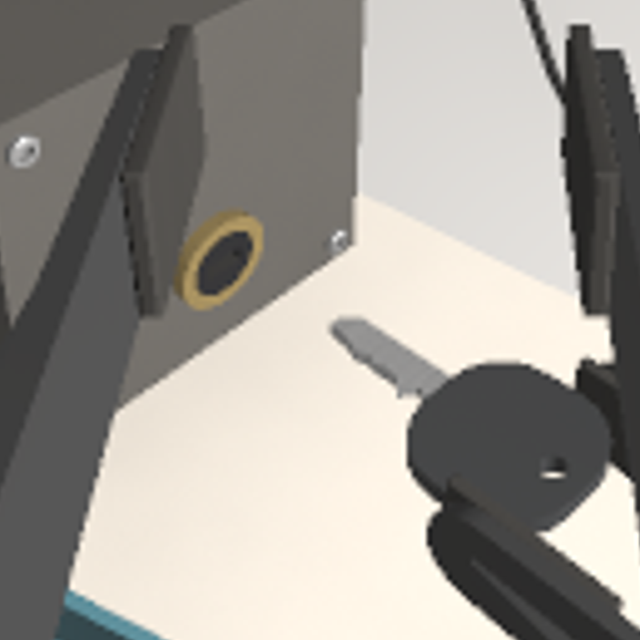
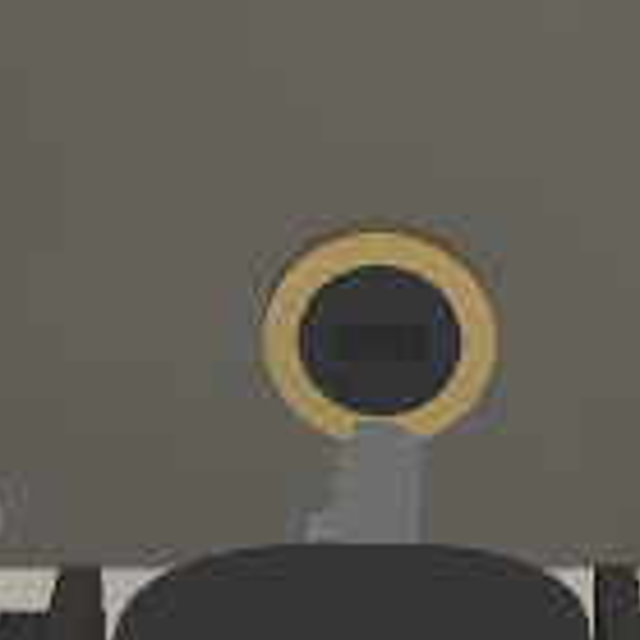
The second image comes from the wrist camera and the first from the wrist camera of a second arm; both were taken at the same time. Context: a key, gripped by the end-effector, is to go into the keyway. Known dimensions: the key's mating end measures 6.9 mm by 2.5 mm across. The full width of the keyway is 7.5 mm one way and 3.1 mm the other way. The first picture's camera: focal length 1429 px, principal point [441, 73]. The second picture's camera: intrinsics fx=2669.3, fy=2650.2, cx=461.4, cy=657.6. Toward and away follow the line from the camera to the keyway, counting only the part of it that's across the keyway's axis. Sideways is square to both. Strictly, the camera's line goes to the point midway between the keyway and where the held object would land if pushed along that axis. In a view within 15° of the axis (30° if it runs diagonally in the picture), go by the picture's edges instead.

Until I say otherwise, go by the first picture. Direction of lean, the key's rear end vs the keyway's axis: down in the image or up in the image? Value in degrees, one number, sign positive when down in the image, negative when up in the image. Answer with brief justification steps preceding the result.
Tip at [335, 326]
30 mm back along its center line: [480, 425]
If it were straight, that would be at [479, 432]
The difference has a component of 6.2 px up in the image
At about 6.85 px/mm, that's 6.2 / 6.85 = 0.9 mm
Its rear end leans asin(0.9 / 30) = 2° that way, so its tip points down in the image
So: -2
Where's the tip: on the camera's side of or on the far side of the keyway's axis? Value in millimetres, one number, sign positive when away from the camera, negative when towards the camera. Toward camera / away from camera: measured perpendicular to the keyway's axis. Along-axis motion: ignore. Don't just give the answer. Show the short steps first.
The first picture: tip at [335, 326], keyway at [224, 263]
The second picture: tip at [371, 436], keyway at [379, 341]
Let g be the gap along the axis, d the offset away from the first picture's camera, and s the offset downward in the first picture
s ≈ -2.5 mm
In the first picture it looks 20.0 mm out along the axis: 0.84 g + 0.54 d = 20.0
In the second picture it looks -0.1 mm across the axis (right is positive): 0.62 d - 0.79 s = -0.1
Solving: g = 26.0 mm, d = -3.3 mm
So: -3.3
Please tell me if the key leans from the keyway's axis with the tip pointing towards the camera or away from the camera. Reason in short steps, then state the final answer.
If it were straight, the key would be seen about 63° from end-on
It's seen about 60° from end-on
Its rear end leans 63 - 60 = 3° towards the camera, so its tip points away from the camera
So: away
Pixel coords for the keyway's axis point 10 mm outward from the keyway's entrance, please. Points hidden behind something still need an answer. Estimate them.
[265, 293]
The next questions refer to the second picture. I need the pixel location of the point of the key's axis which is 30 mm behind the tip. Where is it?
[355, 628]
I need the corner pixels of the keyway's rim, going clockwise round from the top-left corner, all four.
[331, 323], [427, 323], [427, 359], [332, 359]
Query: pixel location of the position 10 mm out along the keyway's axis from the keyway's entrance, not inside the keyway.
[376, 395]
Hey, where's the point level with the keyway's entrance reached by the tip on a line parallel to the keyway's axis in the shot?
[381, 292]
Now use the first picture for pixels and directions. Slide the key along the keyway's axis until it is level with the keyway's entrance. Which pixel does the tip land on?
[224, 245]
